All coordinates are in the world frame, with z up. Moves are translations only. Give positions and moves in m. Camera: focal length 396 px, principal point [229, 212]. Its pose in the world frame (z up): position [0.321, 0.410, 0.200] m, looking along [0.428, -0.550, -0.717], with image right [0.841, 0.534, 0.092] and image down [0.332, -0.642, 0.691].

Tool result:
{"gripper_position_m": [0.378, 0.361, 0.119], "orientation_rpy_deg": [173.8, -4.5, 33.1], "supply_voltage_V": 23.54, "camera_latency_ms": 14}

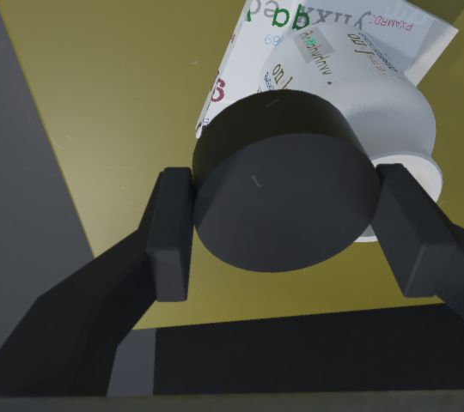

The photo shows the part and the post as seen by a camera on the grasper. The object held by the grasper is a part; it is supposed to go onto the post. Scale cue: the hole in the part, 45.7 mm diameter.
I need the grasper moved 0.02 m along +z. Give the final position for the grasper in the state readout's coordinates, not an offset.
[0.378, 0.361, 0.139]

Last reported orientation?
[173.8, -4.5, 33.1]

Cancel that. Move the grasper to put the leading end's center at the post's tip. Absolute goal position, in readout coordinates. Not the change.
[0.426, 0.363, 0.113]
